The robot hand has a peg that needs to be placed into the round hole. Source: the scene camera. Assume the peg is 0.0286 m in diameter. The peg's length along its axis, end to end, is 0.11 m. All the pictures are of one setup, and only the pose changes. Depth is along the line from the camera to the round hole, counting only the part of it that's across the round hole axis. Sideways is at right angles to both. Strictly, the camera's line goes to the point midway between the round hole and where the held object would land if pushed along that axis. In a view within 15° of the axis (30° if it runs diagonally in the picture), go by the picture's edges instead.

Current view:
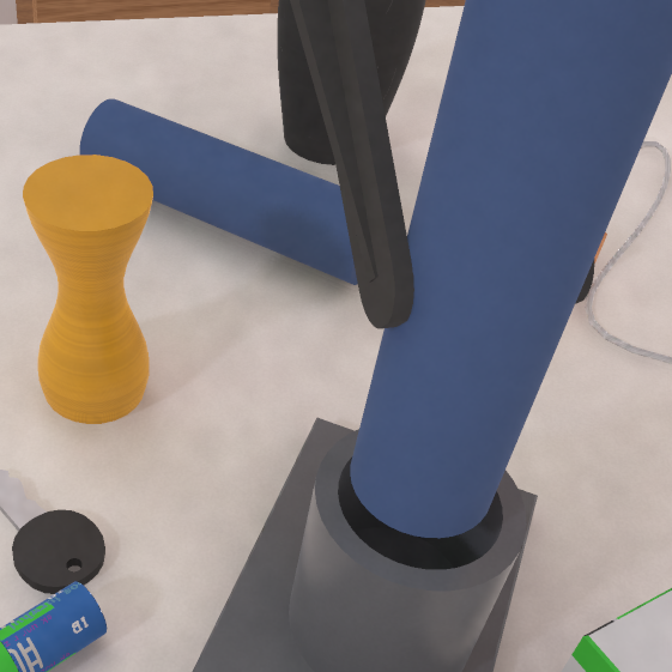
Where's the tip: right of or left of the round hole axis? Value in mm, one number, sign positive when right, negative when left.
-1.1
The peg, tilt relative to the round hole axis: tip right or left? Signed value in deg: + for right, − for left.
0
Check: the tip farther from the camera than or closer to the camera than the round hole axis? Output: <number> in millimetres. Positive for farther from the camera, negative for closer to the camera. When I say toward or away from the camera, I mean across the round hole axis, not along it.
0.2
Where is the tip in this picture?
(420, 479)

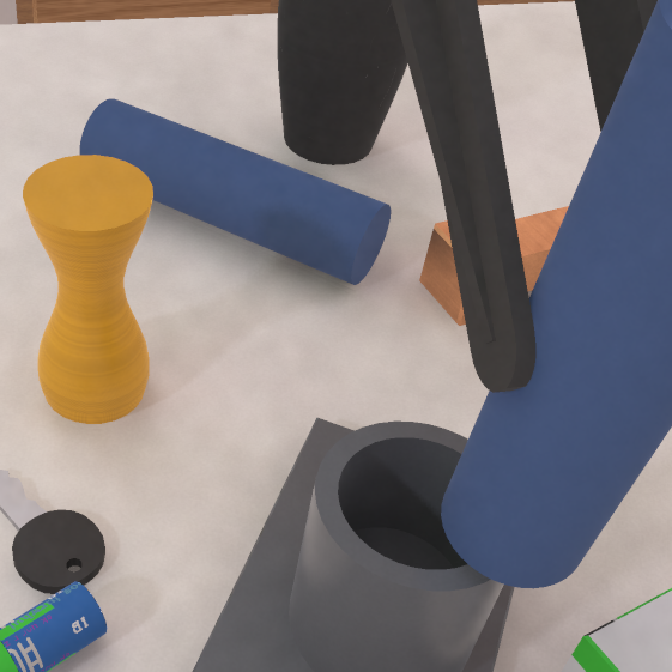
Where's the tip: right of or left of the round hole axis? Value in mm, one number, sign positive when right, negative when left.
18.5
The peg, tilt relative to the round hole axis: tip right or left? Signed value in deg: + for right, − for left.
-2
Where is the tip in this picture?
(512, 524)

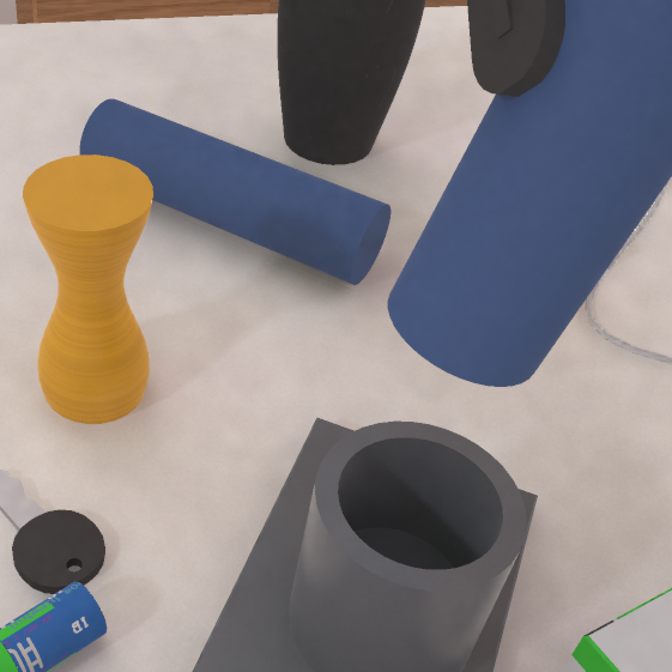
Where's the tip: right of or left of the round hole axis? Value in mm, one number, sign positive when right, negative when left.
-2.3
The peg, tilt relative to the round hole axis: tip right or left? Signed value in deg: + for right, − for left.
-11
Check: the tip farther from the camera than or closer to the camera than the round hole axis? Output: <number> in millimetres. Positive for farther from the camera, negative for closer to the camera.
3.3
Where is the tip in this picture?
(462, 329)

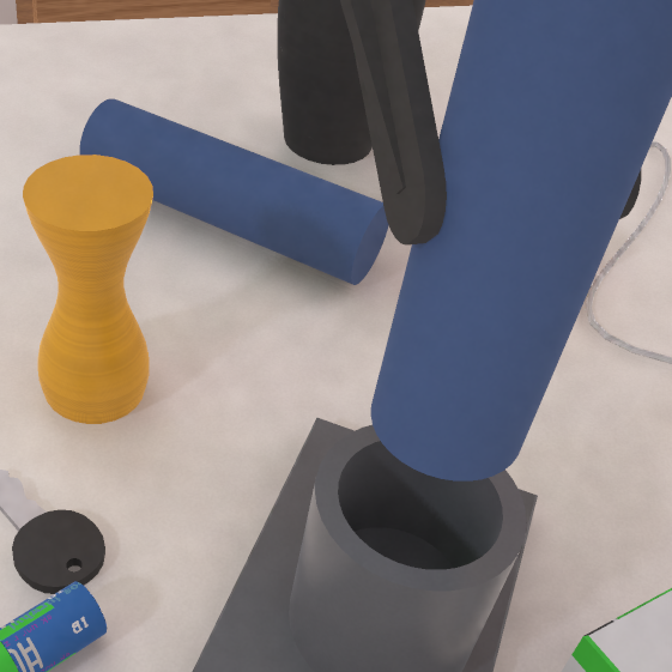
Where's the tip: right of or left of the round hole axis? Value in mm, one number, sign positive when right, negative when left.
0.0
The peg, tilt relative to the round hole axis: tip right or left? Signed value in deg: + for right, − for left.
0
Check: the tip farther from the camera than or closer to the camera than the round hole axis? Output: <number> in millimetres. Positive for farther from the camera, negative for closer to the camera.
0.0
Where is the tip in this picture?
(446, 421)

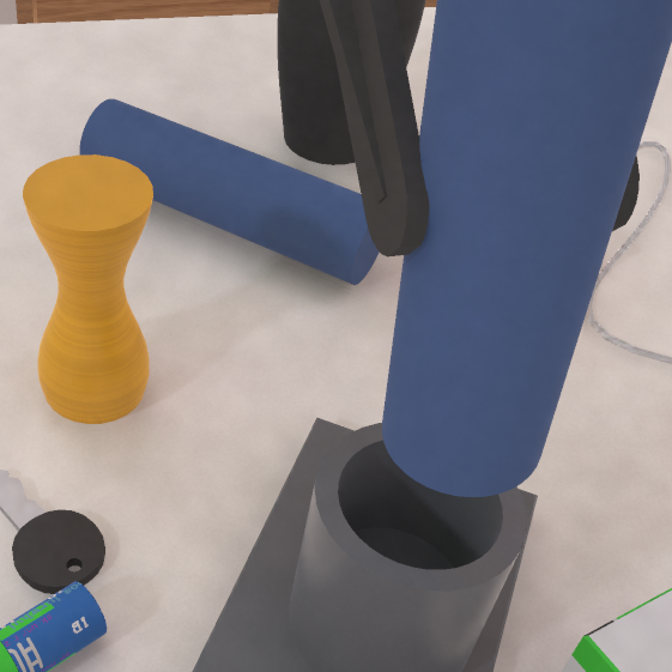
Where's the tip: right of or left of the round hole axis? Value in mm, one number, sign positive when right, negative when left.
3.2
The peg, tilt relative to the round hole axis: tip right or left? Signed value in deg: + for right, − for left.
5
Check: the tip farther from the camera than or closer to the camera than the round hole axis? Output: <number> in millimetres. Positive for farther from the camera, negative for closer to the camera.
-5.0
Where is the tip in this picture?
(461, 433)

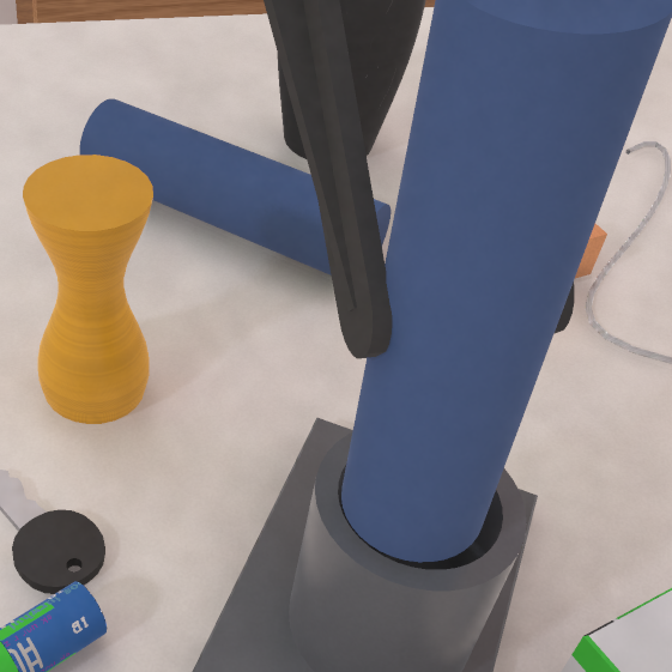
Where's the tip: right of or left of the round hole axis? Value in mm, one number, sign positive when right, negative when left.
-1.3
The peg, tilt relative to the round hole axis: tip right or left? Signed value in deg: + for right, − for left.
2
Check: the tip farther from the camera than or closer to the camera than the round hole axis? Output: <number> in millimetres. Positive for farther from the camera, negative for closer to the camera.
-3.2
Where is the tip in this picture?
(412, 501)

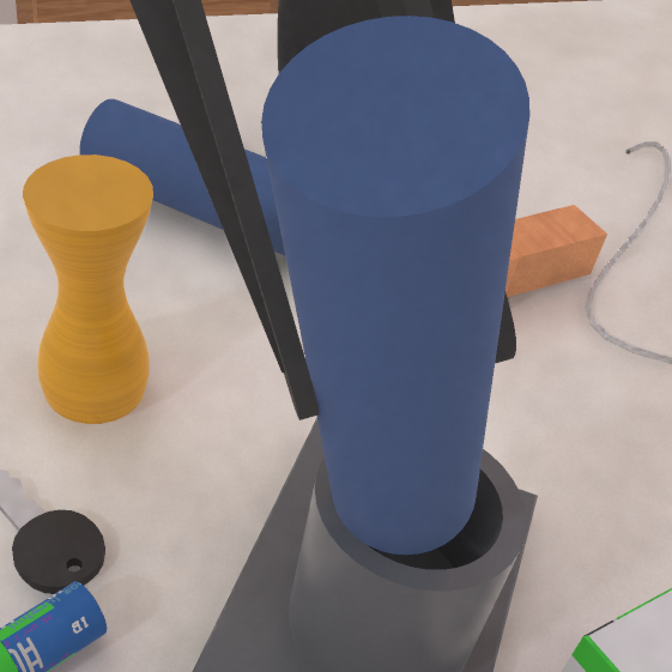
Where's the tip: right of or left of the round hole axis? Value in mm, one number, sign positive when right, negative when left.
-4.0
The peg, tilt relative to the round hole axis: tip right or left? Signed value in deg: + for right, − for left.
7
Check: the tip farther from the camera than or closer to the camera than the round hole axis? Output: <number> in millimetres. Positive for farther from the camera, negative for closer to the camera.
-2.4
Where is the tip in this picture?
(402, 486)
